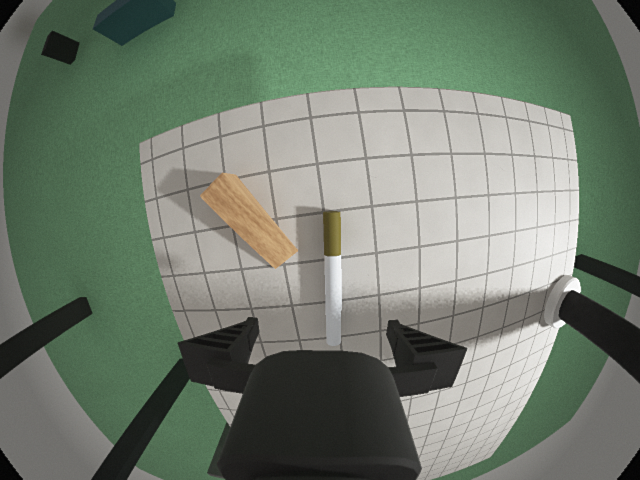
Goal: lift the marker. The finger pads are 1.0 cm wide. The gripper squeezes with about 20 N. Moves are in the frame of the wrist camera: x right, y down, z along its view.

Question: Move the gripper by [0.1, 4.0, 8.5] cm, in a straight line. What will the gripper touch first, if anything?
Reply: Nothing

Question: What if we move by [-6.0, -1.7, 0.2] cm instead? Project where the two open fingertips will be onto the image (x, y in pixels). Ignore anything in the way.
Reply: [182, 294] and [296, 304]

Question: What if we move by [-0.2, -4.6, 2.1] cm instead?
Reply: [261, 255] and [379, 258]

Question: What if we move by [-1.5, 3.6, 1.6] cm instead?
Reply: [248, 358] and [358, 363]

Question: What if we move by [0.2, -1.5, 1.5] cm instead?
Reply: [265, 298] and [384, 300]
